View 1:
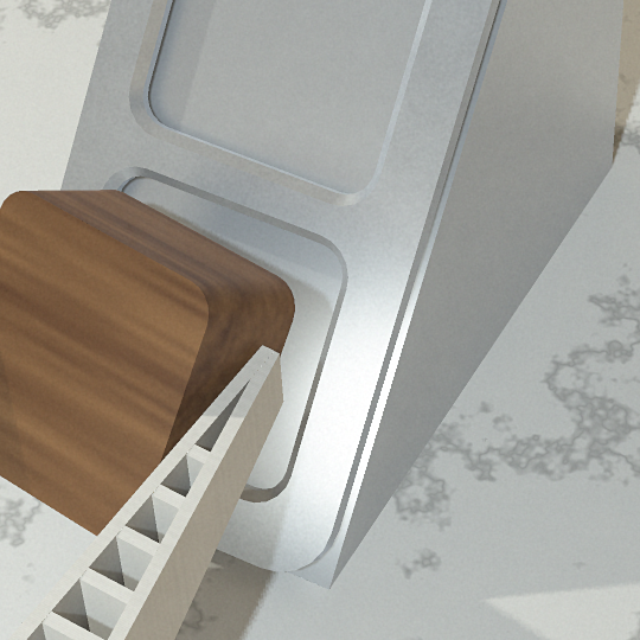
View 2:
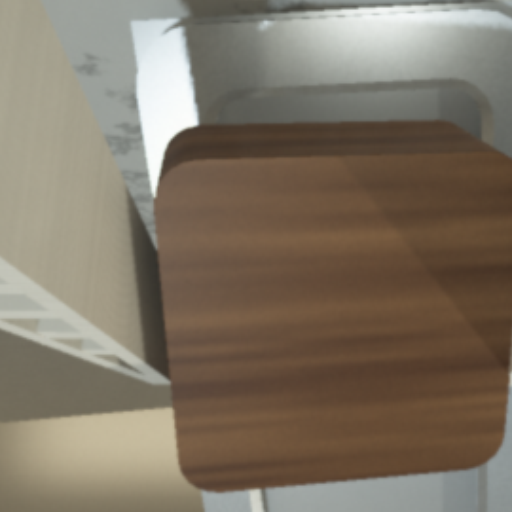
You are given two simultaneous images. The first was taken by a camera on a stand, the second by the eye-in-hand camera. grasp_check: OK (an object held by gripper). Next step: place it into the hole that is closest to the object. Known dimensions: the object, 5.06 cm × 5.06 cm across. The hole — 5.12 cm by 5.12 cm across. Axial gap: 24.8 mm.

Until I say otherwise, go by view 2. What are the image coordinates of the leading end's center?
(322, 272)
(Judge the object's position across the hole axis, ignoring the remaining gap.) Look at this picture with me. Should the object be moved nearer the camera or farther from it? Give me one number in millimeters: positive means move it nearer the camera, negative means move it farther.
+1.0 mm
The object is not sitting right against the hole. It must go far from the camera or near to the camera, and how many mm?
Near to the camera, by 1.0 mm.
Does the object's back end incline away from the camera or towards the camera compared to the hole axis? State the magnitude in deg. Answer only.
2° towards
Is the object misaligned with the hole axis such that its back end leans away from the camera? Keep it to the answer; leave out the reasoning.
No
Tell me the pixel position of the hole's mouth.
(352, 227)
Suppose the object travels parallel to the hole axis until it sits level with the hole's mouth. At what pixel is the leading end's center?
(330, 229)
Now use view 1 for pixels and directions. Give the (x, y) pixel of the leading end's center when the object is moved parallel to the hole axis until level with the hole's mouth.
(215, 341)
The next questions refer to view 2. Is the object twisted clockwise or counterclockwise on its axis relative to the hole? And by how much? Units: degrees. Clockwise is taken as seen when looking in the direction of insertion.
4° clockwise
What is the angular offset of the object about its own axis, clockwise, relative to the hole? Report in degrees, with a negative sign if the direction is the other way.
4
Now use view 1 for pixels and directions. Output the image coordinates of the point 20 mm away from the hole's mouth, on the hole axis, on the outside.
(148, 347)
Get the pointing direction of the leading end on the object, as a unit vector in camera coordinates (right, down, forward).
[0.53, -0.05, 0.85]
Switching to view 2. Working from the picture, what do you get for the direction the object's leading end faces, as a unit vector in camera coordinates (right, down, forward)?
[-0.17, -0.41, 0.90]
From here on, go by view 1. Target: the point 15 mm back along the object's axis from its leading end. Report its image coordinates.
(107, 362)
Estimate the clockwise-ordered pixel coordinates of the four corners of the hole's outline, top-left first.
(117, 167), (346, 255), (273, 502), (51, 409)
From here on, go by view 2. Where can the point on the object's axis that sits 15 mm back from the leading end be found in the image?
(335, 304)
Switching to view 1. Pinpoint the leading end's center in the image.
(157, 357)
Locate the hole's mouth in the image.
(195, 334)
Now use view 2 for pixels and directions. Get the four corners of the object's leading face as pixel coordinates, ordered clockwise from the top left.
(158, 125), (474, 119), (456, 391), (184, 412)
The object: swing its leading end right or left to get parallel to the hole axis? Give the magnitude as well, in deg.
11° right
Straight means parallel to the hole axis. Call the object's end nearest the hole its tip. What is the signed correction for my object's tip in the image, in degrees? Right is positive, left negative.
11°
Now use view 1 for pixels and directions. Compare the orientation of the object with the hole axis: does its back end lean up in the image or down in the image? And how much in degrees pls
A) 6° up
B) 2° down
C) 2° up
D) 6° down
A
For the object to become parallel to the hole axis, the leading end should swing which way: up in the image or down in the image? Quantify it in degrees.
6° up
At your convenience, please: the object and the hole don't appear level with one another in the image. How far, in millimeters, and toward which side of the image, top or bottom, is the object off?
Toward the bottom, 2.4 mm
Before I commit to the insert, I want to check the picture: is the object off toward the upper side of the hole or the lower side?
It's off toward the lower side in the picture.
